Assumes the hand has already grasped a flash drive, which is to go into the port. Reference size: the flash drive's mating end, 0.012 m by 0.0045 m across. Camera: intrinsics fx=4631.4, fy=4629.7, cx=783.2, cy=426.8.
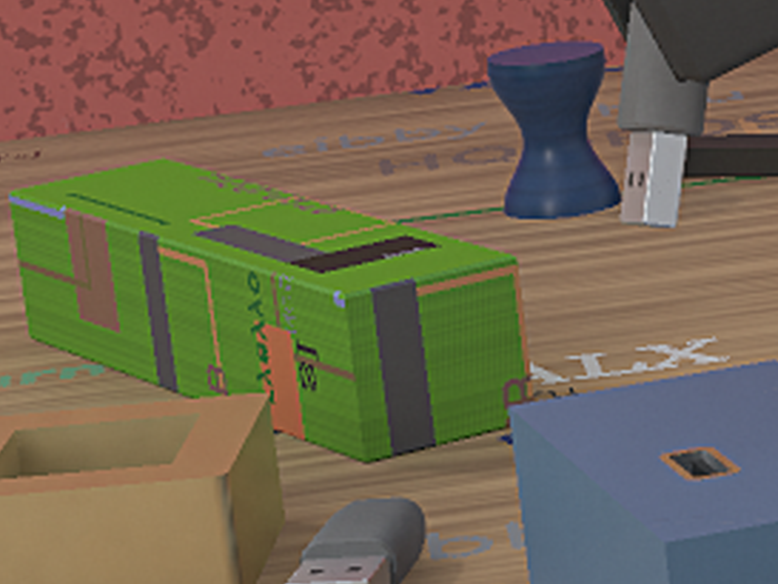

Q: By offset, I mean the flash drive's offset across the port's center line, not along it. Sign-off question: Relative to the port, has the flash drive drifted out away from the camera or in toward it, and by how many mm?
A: Out away from the camera, 10.1 mm
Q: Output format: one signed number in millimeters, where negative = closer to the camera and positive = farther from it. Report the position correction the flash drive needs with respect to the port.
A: -10.1
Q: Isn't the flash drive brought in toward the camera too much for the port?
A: No
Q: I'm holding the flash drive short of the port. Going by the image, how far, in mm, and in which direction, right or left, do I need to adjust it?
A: 3.3 mm, right
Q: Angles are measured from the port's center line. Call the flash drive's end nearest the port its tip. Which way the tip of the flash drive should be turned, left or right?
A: It should be turned to the right.
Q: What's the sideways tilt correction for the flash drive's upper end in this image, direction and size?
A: Left, 13°
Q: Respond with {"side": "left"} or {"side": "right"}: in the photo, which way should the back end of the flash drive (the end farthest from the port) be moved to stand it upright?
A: {"side": "left"}
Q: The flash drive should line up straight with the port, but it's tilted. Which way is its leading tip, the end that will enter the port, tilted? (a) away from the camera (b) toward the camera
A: b
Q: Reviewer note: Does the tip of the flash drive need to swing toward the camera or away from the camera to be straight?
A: The tip needs to swing 14° away from the camera.
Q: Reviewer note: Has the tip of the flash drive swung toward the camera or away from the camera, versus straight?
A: The tip has swung 14° toward the camera.
